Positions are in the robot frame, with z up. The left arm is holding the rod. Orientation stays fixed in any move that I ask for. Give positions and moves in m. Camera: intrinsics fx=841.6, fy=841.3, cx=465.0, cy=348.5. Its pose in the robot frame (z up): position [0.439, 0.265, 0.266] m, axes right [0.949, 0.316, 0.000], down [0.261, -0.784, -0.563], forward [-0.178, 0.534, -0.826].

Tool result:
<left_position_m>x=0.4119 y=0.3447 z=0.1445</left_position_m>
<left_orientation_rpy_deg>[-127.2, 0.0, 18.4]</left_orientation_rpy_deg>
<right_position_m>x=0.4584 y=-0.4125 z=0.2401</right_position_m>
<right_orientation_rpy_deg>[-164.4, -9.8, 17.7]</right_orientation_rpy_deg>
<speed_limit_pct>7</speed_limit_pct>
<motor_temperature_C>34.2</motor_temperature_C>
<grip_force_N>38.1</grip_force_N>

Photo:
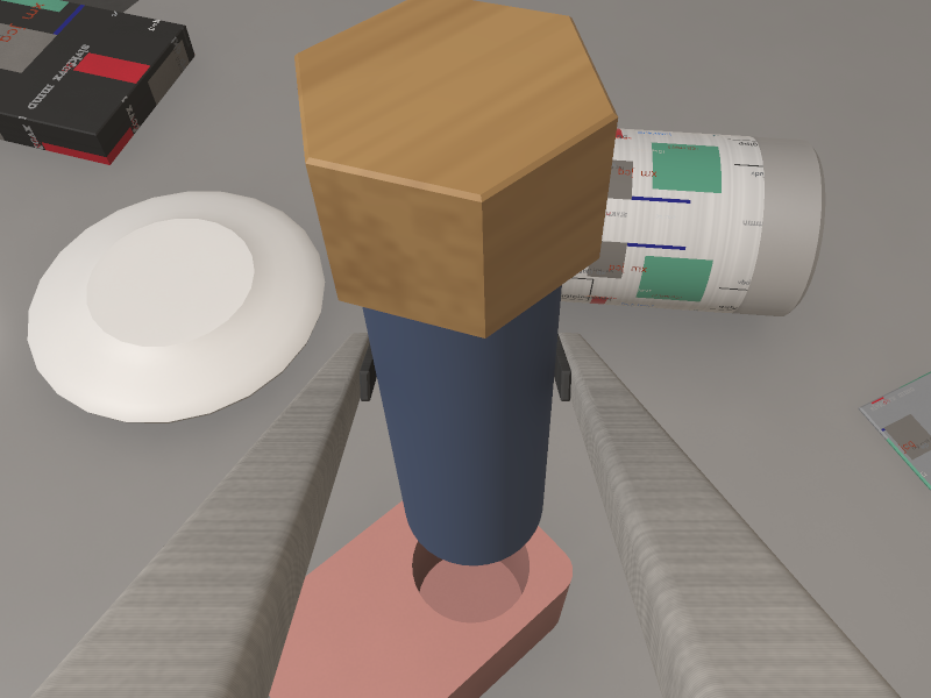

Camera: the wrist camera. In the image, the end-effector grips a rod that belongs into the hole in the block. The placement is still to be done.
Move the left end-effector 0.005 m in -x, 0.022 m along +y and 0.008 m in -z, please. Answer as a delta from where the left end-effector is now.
x=-0.0050 y=0.0220 z=-0.0080
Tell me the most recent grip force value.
38.1 N
